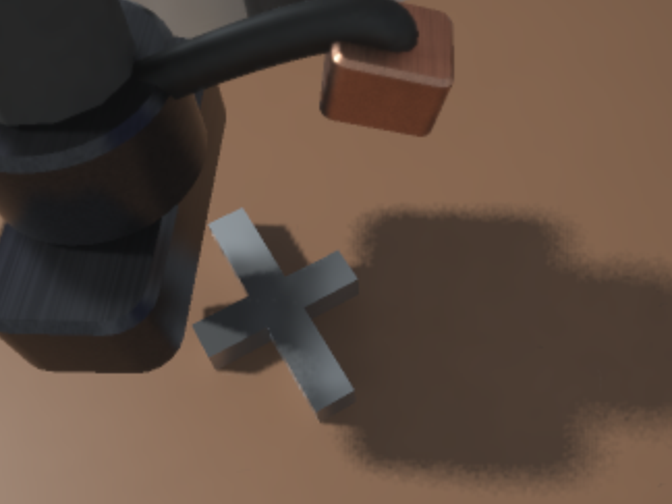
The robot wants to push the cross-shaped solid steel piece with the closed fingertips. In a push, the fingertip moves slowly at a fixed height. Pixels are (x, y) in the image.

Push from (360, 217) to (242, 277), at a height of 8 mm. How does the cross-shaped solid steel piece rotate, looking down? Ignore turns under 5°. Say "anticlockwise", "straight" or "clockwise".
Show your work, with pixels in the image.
In the image, it goes mostly left.
The center of mass is at (278, 308).
The push's line passes above the center of mass.
Pushing left, above the center of mass, turns it counterclockwise.
Answer: anticlockwise
